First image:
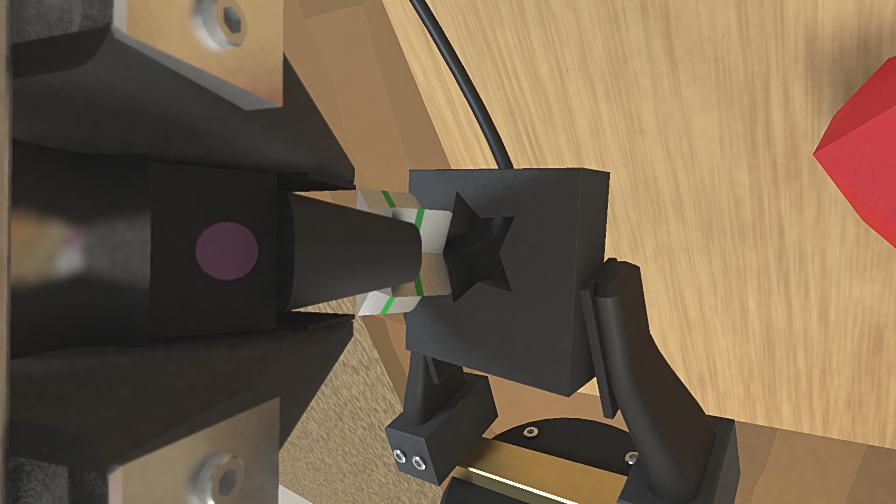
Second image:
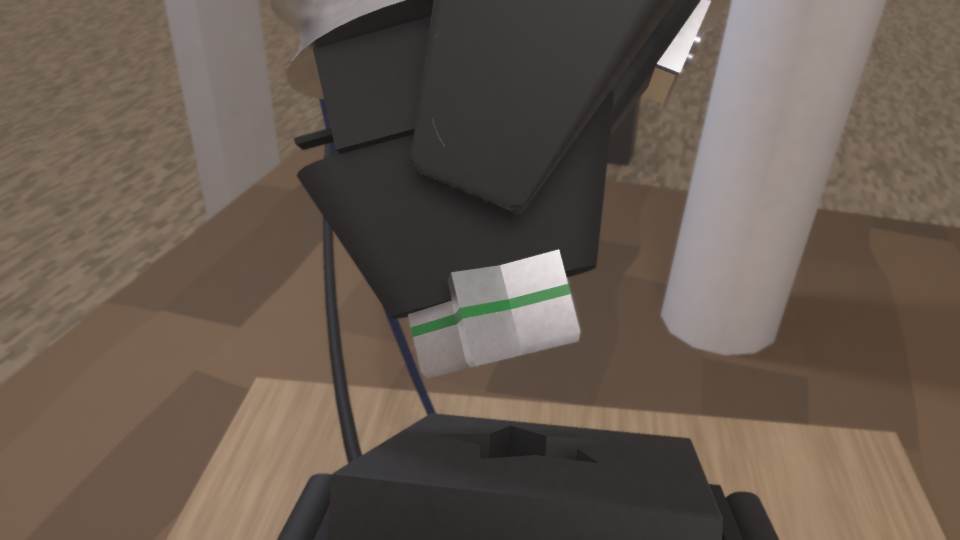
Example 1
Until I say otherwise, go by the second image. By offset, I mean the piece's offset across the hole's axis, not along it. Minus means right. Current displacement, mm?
3.2 mm
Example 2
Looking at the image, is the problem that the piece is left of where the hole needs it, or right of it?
It's left of it.
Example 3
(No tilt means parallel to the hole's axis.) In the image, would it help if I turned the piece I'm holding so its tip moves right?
No
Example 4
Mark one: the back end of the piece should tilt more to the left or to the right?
right
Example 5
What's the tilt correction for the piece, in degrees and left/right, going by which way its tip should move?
18° left
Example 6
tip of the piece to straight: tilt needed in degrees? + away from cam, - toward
+6°
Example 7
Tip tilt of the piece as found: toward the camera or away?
As found, the tip is tilted 6° toward the camera.
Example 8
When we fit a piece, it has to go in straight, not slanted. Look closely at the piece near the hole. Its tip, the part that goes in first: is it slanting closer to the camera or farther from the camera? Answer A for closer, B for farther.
A
